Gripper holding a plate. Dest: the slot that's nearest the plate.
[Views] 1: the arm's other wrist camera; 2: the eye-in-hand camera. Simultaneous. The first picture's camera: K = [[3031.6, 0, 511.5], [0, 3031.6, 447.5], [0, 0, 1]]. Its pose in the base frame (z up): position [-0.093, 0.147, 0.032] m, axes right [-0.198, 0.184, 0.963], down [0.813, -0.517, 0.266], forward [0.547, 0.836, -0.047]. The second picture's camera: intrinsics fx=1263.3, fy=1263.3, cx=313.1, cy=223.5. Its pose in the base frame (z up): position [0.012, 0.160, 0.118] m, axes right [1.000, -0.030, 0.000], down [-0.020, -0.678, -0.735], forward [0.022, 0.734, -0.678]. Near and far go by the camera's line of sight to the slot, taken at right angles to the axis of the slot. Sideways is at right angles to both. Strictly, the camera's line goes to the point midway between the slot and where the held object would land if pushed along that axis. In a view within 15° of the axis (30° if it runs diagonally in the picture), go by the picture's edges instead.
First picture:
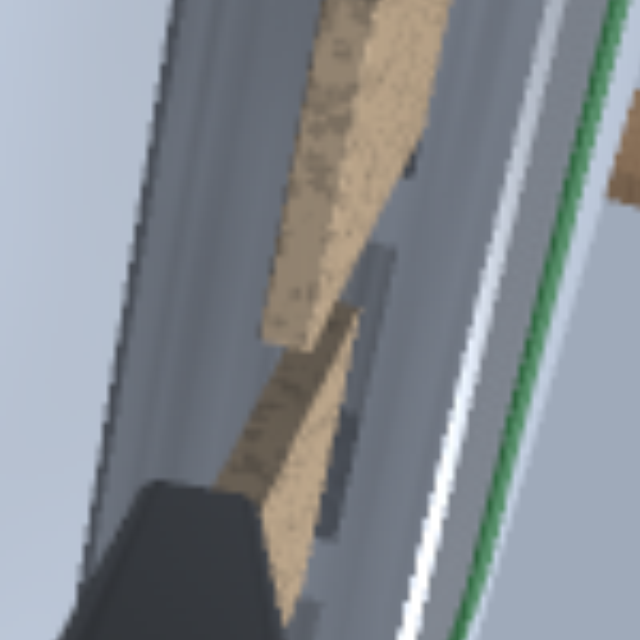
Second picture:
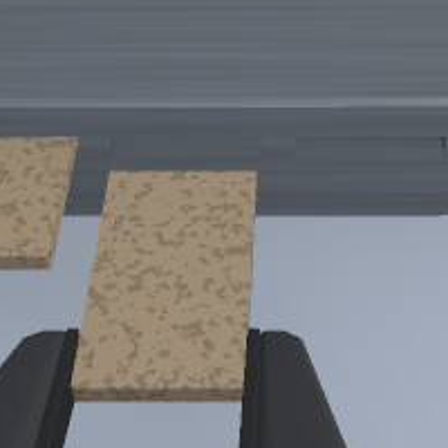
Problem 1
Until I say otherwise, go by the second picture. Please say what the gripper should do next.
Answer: It's lined up and straight, so slide it straight in.
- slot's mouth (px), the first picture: (332,391)
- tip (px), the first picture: (307,444)
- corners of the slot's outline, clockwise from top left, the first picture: (330,229), (398,248), (335,543), (271,525)
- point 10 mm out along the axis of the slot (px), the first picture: (289,481)
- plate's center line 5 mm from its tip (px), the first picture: (285,491)
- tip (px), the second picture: (183,178)
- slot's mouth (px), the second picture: (186,148)
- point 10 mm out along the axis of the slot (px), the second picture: (181,199)
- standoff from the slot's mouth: 6.0 mm
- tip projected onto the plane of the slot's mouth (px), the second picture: (187,148)
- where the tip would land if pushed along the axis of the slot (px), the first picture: (333,392)
